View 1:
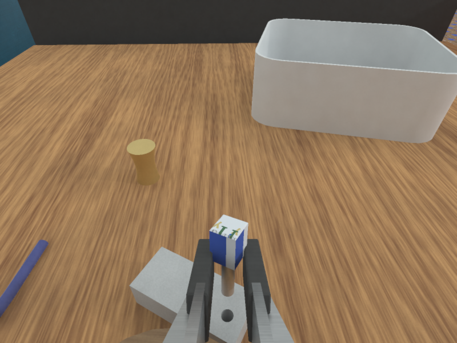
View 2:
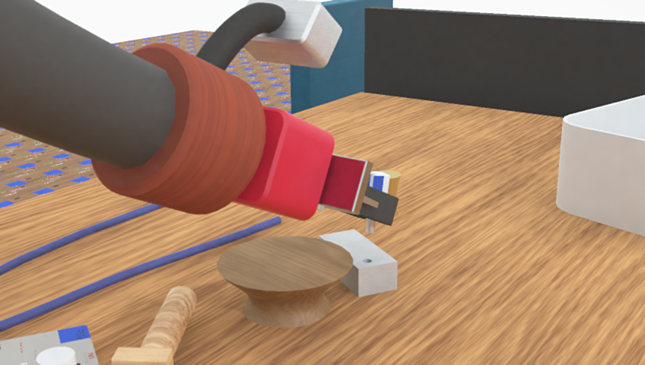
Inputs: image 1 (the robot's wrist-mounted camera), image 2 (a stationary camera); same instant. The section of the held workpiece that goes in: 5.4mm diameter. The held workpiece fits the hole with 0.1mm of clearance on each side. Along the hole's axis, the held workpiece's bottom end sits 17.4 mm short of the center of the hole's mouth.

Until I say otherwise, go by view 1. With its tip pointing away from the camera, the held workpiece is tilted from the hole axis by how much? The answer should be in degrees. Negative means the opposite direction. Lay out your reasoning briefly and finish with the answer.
If it were straight, the held workpiece would be seen about 27° from end-on
It's seen about 38° from end-on
Its top leans 38 - 27 = 11° further from the camera, so its tip points nearer to the camera
=> -11
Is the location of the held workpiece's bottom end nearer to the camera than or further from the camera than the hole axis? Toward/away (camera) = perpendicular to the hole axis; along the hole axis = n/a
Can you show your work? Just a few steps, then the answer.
View 1: tip at [227, 291], hole at [227, 315]
View 2: tip at [370, 232], hole at [367, 260]
Let g be the gap along the axis, d the offset away from view 1's camera, and s the offset to the right in view 1
s ≈ 0.1 mm
In view 1 it looks 9.2 mm out along the axis: 0.39 g + 0.92 d = 9.2
In view 2 it looks 16.8 mm out along the axis: 0.92 g + 0.32 d - 0.23 s = 16.8
Solving: g = 17.4 mm, d = 2.6 mm
=> Further
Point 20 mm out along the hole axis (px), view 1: [227, 294]
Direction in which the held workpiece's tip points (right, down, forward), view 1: [-0.02, 0.87, 0.49]
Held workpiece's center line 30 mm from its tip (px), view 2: [376, 181]
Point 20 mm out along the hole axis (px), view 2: [367, 229]
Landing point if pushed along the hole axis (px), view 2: [369, 259]
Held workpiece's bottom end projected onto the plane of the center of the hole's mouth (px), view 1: [227, 309]
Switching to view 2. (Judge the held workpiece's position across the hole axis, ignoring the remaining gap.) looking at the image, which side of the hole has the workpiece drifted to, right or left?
right
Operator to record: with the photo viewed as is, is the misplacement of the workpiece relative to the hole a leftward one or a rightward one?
Rightward
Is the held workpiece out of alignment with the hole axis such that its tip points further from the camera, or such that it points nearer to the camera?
Nearer
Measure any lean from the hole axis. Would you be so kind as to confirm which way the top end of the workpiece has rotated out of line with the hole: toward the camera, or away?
Away
